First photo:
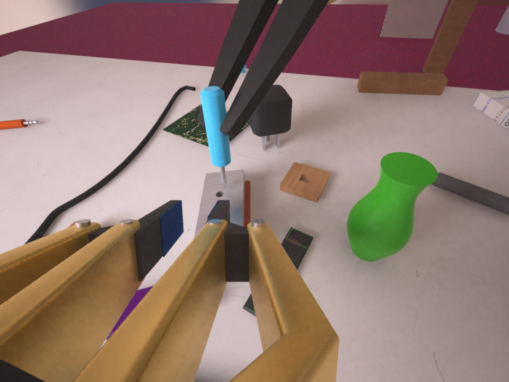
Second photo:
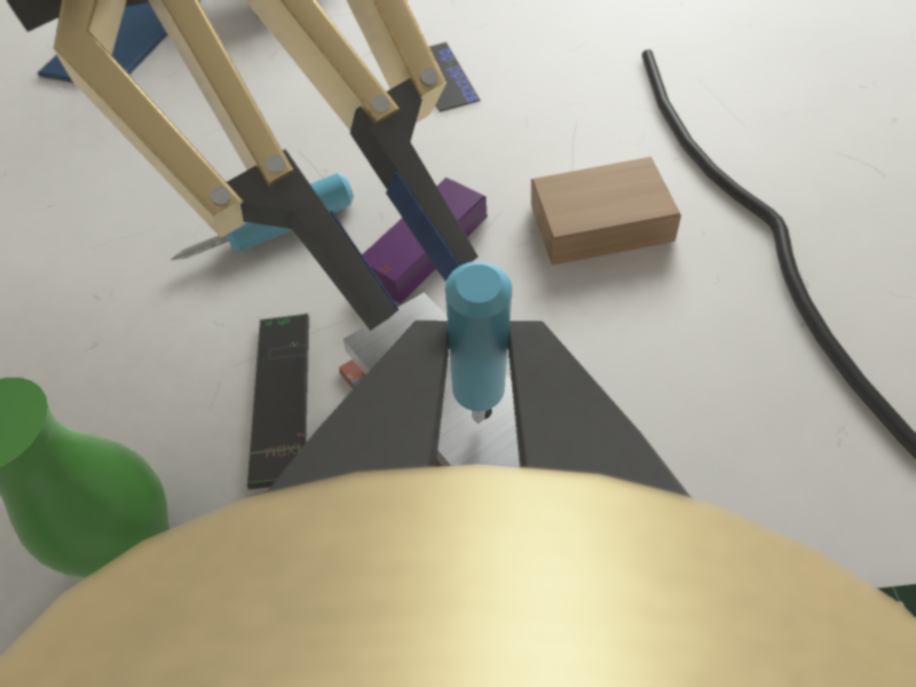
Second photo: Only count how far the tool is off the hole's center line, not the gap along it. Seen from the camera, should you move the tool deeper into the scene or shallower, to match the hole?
Deeper
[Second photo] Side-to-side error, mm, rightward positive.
-0.9 mm
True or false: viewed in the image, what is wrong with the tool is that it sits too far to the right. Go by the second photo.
False
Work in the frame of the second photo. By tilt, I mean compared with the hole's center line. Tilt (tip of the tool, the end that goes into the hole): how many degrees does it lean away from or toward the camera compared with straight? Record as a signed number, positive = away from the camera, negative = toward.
9°
